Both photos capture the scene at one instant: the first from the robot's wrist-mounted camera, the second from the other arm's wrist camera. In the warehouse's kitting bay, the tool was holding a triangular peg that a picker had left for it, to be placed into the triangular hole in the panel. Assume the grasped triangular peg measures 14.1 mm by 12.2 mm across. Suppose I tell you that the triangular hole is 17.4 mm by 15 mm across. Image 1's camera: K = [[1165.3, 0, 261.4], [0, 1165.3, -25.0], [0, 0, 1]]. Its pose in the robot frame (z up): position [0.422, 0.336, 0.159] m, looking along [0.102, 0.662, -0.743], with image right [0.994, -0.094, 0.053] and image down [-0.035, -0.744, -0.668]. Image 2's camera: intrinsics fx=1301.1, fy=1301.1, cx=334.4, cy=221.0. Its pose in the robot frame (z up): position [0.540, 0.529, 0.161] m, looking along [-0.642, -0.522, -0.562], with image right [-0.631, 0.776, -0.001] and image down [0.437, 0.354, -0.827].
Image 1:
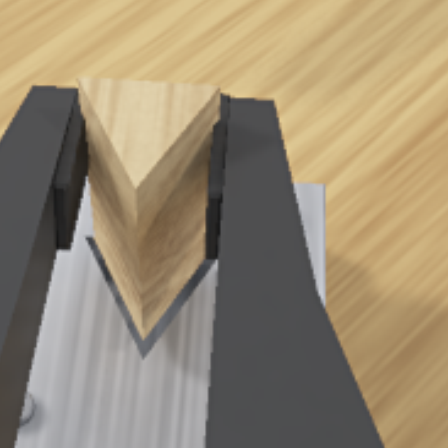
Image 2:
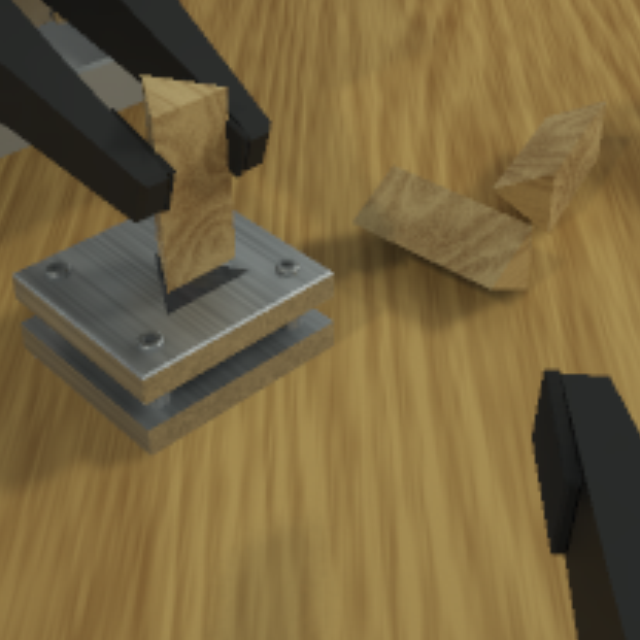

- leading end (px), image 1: (150,274)
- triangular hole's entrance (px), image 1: (152,278)
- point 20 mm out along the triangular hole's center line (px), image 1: (149,188)
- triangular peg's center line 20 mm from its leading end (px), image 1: (147,181)
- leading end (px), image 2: (187,263)
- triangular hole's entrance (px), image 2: (190,278)
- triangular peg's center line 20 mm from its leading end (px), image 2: (178,160)
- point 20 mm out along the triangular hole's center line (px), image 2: (182,176)
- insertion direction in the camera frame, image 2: [0.00, 0.83, 0.56]
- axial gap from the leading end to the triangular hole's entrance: 2.6 mm
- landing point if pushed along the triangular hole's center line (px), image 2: (188,276)
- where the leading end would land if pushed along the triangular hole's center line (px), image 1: (151,284)

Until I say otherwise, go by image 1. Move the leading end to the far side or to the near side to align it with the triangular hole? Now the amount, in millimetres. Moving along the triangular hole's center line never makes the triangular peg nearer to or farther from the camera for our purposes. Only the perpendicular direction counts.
0.8 mm to the far side

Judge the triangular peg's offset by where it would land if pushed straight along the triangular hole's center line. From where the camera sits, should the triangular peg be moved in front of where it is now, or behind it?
behind

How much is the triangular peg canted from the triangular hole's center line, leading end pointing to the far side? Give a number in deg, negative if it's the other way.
0

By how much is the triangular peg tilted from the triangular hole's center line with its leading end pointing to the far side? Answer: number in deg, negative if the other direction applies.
0
